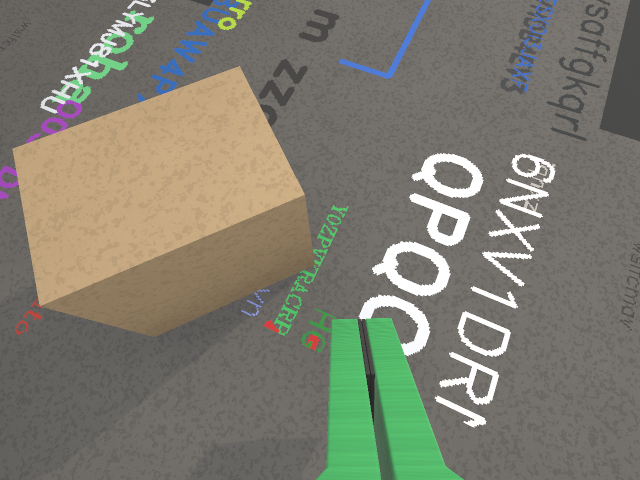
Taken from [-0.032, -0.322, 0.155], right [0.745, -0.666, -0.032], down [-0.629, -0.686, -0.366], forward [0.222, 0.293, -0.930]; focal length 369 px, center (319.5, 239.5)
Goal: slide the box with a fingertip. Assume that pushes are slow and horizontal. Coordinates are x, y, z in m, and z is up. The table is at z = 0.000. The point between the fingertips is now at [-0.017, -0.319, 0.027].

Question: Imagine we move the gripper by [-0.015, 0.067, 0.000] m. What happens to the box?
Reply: It slides along with almost no turn.

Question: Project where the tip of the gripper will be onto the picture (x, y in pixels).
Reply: [210, 236]
